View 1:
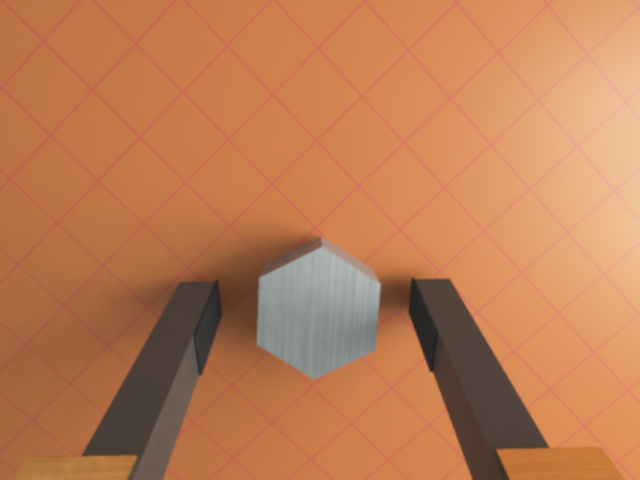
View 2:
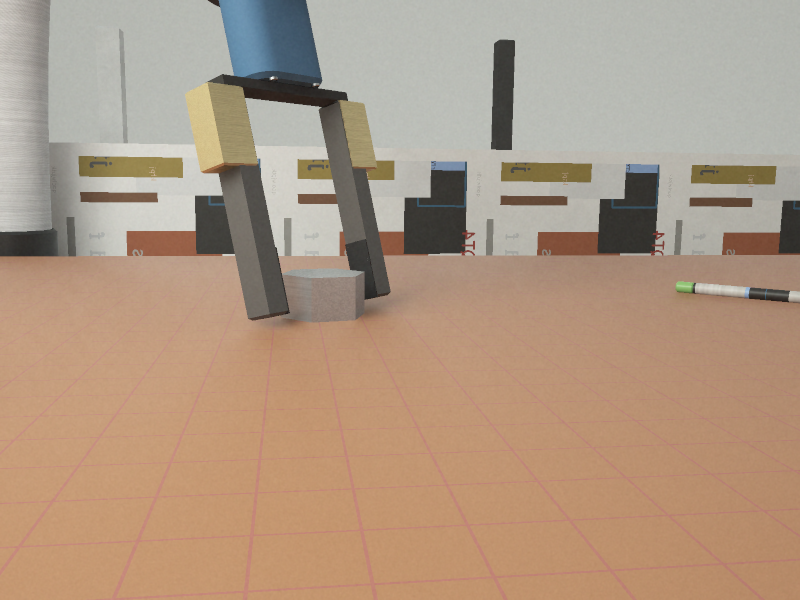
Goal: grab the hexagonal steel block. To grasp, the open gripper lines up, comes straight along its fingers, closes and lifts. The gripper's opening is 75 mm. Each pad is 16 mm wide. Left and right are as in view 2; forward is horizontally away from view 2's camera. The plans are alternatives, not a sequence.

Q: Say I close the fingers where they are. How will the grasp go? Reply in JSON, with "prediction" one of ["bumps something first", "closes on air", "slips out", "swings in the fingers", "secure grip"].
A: {"prediction": "secure grip"}

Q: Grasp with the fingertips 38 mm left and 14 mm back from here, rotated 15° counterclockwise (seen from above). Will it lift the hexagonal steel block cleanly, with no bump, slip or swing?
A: No.

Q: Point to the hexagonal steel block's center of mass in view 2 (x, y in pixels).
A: (323, 294)

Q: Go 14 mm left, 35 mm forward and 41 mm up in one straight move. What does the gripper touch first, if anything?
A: Nothing

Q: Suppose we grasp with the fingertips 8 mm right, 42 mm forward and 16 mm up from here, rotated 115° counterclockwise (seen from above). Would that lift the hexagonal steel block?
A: No.

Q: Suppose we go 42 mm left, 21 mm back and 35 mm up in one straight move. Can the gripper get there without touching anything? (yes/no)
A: no

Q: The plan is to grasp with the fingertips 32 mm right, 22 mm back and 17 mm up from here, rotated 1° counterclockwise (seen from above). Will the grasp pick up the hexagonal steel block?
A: No

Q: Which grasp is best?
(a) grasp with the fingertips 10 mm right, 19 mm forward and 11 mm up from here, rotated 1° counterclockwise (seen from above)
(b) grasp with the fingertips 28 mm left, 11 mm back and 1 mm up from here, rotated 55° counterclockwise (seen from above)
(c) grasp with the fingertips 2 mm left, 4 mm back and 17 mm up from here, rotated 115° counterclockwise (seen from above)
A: (c)

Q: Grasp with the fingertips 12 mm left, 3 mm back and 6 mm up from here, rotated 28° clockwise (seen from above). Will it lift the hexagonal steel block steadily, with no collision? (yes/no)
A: yes

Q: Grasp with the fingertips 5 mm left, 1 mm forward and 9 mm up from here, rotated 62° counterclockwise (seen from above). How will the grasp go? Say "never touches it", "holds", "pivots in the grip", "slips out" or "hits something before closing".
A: holds

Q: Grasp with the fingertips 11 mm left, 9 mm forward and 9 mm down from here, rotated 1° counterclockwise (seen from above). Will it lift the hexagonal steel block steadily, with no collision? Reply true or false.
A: false

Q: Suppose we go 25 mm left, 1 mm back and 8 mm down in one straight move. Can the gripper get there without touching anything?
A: No
